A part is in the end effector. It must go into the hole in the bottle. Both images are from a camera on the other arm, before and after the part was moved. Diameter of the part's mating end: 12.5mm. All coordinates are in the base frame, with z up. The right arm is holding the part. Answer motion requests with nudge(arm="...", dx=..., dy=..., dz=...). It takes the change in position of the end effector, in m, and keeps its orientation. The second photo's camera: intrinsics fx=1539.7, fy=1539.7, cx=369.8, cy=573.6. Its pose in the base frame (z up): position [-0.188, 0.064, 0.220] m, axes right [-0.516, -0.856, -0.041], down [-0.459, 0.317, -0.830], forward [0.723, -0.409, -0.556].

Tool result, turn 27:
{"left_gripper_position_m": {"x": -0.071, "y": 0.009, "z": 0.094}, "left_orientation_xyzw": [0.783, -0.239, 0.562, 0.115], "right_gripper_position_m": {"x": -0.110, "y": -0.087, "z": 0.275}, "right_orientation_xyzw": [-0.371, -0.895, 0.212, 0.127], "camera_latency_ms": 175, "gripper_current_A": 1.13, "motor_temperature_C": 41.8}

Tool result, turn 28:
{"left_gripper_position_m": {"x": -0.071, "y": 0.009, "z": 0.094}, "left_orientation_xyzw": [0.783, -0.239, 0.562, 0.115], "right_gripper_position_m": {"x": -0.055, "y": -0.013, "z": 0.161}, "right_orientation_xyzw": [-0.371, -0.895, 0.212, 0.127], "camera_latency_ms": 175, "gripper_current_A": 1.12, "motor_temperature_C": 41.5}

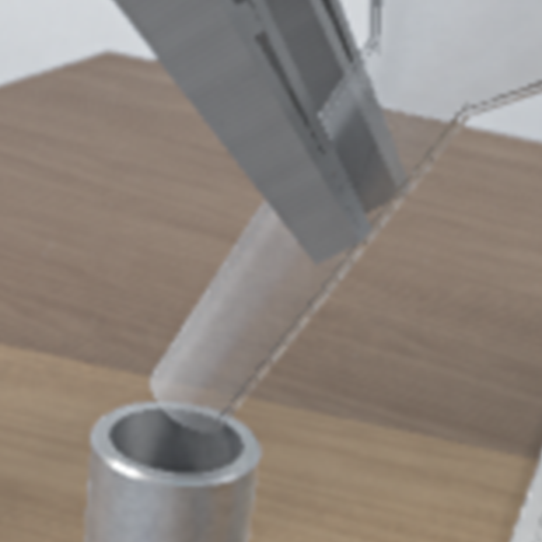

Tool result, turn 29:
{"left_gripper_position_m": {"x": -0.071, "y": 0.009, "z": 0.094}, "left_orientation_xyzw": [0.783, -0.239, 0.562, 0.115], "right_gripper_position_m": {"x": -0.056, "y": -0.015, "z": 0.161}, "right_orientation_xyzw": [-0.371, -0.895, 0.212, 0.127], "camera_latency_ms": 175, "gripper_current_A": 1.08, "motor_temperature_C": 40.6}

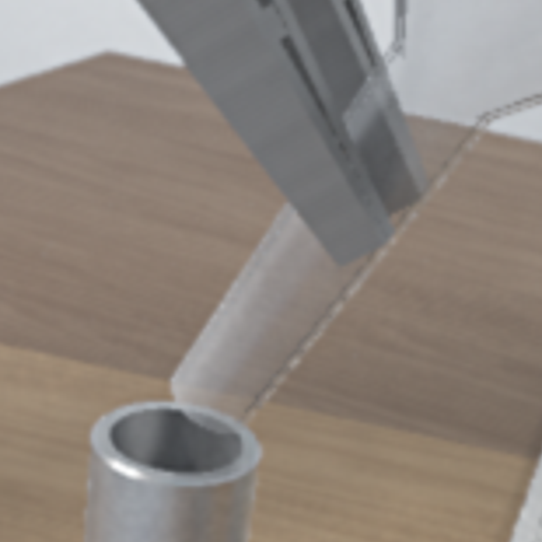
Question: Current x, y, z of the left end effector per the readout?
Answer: {"x": -0.071, "y": 0.009, "z": 0.094}

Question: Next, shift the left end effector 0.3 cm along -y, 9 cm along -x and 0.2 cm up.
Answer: nudge(arm="left", dx=-0.090, dy=-0.003, dz=0.002)
